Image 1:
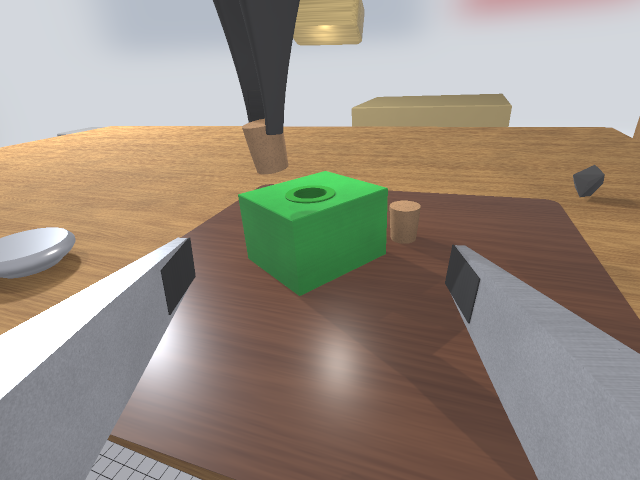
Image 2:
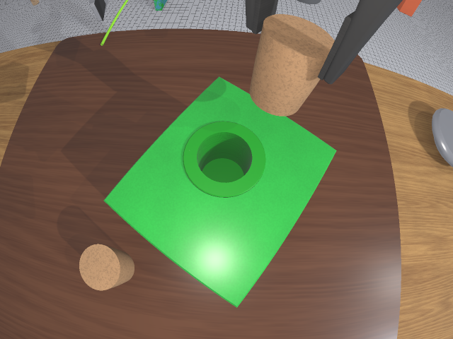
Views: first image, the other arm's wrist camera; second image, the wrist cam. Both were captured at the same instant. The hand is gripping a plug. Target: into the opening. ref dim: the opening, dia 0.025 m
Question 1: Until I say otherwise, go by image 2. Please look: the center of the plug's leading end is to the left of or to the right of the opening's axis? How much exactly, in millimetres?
14.9 mm right
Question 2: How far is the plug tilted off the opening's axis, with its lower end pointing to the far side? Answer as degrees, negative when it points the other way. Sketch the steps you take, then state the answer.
Lower end at x=275, y=95
30 mm back along its center line: x=300, y=35
If it were straight, that would be at x=294, y=39
The difference has a component of 5.9 px to the far side
At about 1.72 px/mm, that's 5.9 / 1.72 = 3.4 mm
Its top leans asin(3.4 / 30) = 7° that way, so its lower end points to the near side
Final answer: -7
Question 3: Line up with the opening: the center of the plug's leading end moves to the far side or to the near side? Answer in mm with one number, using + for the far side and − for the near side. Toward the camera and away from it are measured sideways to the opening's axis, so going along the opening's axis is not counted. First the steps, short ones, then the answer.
Image 2: lower end at x=275, y=95, opening at x=224, y=156
Image 1: lower end at x=272, y=168, opening at x=310, y=192
Let g be the gap along the axis, d the offset away from image 2's camera, and s the offset to the right in image 2
s ≈ 14.9 mm
In image 2 it looks 26.9 mm out along the axis: 0.41 g + 0.9 d - 0.15 s = 26.9
In image 1 it looks 18.3 mm out along the axis: 0.95 g - 0.27 d + 0.17 s = 18.3
Solving: g = 22.8 mm, d = 22.0 mm
Final answer: -22.0
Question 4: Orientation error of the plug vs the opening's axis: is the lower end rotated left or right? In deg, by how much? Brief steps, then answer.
Lower end at x=275, y=95
30 mm back along its center line: x=300, y=35
If it were straight, that would be at x=294, y=39
The difference has a component of 6.4 px right
At about 3.1 px/mm, that's 6.4 / 3.1 = 2.1 mm
Its top leans asin(2.1 / 30) = 4° that way, so its lower end points left
Final answer: 4° left
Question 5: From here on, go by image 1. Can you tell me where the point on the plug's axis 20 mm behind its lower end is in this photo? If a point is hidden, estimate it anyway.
x=265, y=139
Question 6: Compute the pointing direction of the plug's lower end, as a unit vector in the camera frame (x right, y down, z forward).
[0.17, 0.85, 0.49]
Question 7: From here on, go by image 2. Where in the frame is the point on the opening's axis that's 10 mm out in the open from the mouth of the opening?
x=225, y=146
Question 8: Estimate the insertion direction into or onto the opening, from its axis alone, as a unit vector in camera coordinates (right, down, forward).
[-0.04, 0.36, 0.93]
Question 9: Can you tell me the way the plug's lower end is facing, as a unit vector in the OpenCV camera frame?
[-0.14, 0.44, 0.89]
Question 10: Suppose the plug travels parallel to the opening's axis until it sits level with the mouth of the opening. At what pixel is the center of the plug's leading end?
x=265, y=124
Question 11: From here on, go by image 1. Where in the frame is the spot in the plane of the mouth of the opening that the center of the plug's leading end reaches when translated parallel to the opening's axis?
x=276, y=199
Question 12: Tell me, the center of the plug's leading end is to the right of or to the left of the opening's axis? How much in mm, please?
24.9 mm left
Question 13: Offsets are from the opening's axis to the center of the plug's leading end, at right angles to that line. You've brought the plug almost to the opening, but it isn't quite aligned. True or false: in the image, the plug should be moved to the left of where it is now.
False
